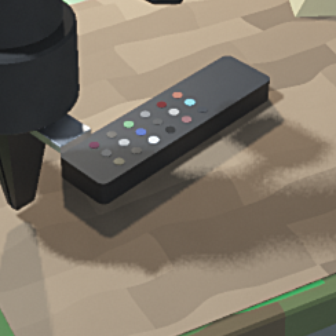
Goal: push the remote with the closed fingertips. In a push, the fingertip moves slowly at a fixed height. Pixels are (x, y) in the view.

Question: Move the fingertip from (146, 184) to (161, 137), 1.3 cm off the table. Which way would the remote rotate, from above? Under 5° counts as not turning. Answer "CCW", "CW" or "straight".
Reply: CW
